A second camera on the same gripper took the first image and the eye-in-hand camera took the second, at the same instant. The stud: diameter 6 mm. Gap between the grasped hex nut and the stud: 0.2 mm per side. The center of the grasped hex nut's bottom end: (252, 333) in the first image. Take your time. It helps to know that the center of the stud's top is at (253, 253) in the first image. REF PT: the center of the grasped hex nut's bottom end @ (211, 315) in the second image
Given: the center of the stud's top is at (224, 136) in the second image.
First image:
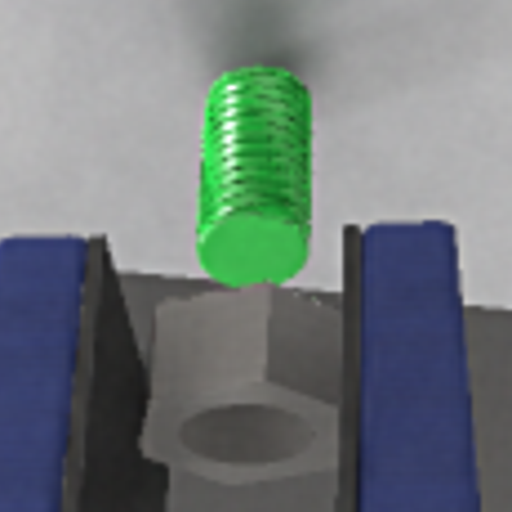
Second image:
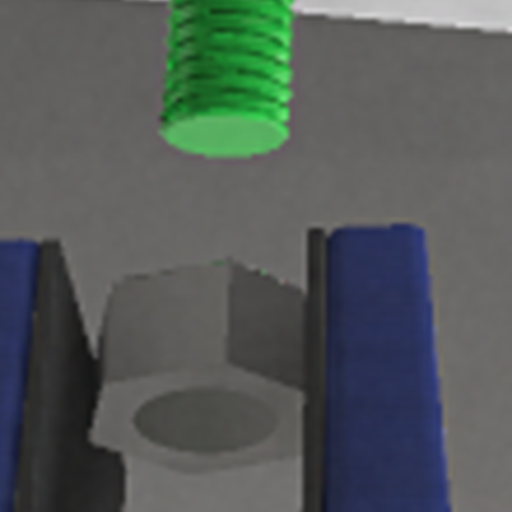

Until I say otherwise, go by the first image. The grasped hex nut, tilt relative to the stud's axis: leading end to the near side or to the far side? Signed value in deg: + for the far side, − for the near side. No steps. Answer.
-13
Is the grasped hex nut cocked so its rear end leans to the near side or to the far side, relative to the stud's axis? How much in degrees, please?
13° to the far side
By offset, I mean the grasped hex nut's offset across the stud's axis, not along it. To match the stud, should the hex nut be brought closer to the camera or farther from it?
Farther
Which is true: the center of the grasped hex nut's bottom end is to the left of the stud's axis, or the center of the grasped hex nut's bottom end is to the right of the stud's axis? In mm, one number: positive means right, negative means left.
0.1
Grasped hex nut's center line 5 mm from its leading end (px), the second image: (206, 419)
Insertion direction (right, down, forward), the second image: [-0.01, -0.87, 0.49]
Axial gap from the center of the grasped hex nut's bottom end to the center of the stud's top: 7.5 mm
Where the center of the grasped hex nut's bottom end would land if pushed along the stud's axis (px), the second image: (221, 156)
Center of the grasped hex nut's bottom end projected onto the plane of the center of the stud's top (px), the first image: (256, 215)
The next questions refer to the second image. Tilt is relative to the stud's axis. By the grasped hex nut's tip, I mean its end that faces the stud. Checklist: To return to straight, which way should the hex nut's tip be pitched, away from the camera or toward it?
The tip should be pitched 13° toward the camera.
